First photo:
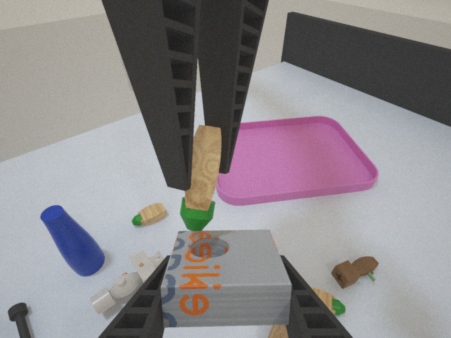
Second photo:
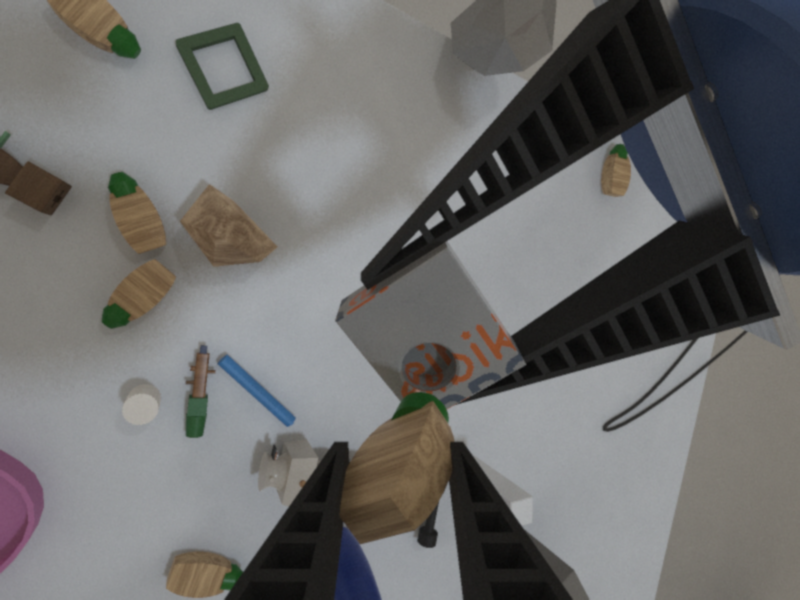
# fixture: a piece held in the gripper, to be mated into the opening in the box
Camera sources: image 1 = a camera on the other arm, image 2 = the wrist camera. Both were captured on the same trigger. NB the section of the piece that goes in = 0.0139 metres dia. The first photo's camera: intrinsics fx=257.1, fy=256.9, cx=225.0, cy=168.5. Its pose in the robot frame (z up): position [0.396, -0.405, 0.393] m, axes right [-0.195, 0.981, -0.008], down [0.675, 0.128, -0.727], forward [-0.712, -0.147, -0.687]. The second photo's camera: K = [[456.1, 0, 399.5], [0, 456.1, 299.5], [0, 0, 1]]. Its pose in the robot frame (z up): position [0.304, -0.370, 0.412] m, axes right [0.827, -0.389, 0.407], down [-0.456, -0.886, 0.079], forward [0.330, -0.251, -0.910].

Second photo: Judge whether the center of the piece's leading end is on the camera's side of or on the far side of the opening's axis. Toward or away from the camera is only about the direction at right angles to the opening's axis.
far side
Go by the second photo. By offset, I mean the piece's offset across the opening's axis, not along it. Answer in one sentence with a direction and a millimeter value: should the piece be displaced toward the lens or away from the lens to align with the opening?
It should be displaced 8 mm toward the lens.
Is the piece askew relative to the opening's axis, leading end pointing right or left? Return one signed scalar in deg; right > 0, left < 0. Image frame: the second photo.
18
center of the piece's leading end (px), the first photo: (194, 229)
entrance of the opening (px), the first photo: (209, 245)
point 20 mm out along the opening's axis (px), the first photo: (208, 198)
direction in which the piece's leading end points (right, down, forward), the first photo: [-0.15, 0.99, -0.02]
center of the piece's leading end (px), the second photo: (428, 402)
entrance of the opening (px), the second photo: (429, 369)
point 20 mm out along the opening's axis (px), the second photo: (434, 411)
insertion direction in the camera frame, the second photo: [0.00, -0.36, 0.93]
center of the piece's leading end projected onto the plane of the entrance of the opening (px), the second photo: (427, 393)
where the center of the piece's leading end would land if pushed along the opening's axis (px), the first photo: (194, 239)
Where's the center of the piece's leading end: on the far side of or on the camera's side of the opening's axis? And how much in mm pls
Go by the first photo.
far side, 5 mm
